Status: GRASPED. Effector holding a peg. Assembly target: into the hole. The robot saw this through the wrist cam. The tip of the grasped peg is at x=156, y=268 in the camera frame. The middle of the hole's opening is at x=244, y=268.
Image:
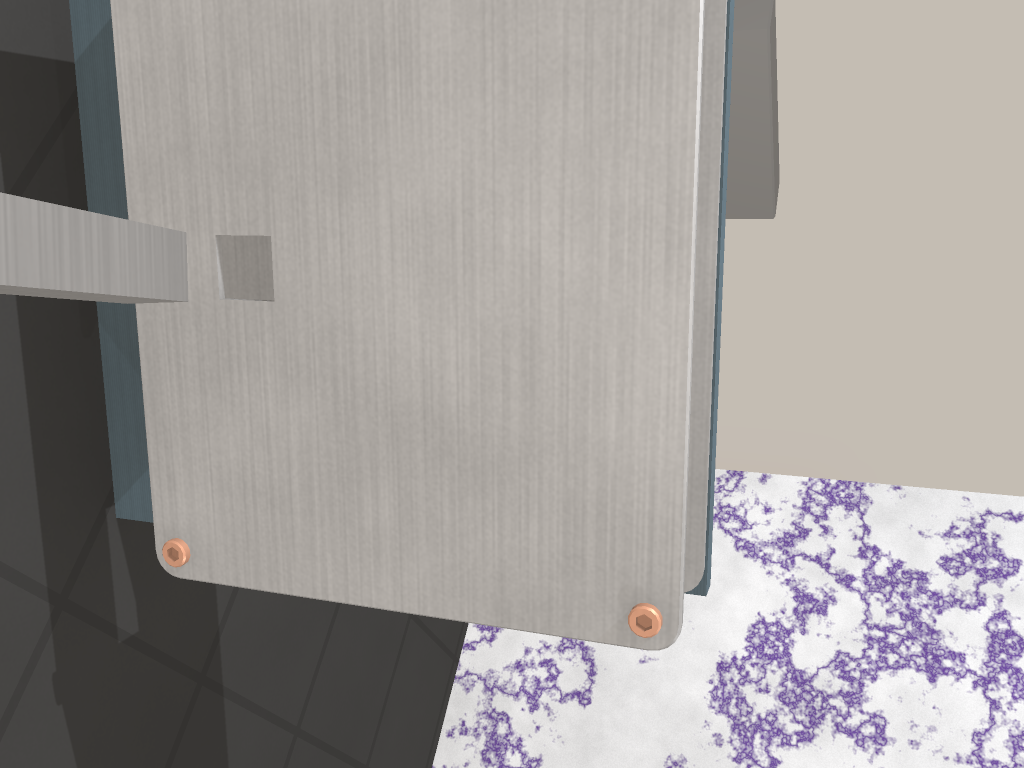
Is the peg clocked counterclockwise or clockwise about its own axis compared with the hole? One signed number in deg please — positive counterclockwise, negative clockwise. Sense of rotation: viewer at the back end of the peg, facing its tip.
+3.5
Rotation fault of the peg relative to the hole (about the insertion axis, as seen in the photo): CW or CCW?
CCW
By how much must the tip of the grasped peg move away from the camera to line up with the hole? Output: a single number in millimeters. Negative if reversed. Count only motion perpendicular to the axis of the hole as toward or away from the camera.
+5.3
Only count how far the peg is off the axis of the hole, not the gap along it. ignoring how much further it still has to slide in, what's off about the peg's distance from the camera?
it's too close
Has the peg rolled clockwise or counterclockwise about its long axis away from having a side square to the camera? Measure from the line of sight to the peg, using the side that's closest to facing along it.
counterclockwise
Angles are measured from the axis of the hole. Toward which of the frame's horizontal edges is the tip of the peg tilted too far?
Toward the bottom edge
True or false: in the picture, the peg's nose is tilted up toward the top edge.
False
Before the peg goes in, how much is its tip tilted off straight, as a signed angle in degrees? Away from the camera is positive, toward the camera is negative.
+6.7°
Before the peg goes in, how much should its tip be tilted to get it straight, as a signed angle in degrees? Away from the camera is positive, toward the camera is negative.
-6.7°
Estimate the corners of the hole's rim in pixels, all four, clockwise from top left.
x=215, y=235, x=270, y=235, x=274, y=301, x=219, y=299
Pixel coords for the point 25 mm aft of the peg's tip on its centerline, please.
x=25, y=249
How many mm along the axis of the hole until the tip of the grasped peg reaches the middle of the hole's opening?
27.8 mm
